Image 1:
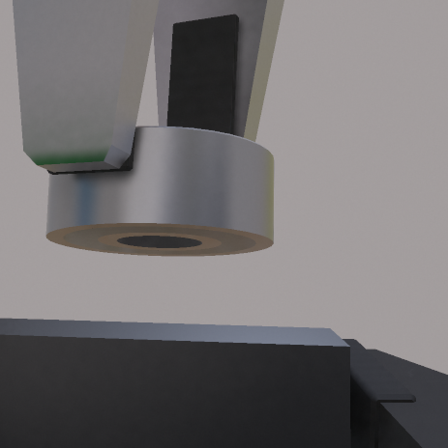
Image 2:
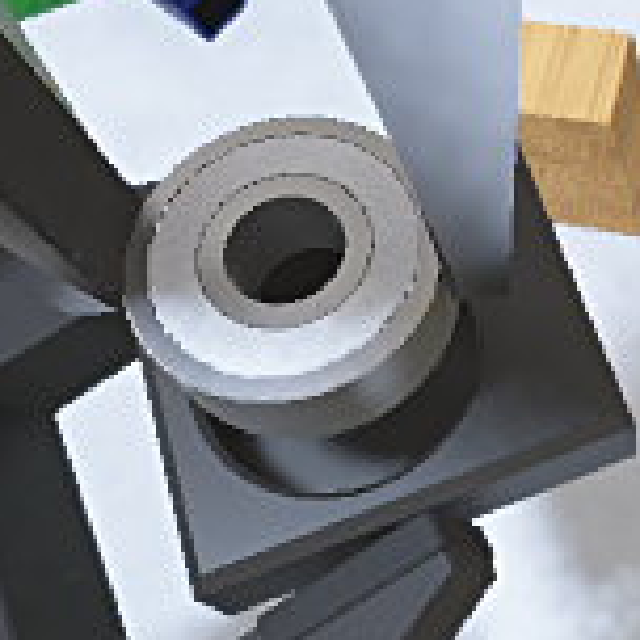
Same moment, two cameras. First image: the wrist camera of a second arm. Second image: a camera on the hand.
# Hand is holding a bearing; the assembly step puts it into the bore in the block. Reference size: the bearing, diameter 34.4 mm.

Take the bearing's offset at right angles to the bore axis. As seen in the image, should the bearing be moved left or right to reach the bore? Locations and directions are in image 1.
Right

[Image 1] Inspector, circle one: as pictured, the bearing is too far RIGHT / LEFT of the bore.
Left

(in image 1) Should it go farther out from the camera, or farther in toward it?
Farther in toward the camera, 0.9 mm.
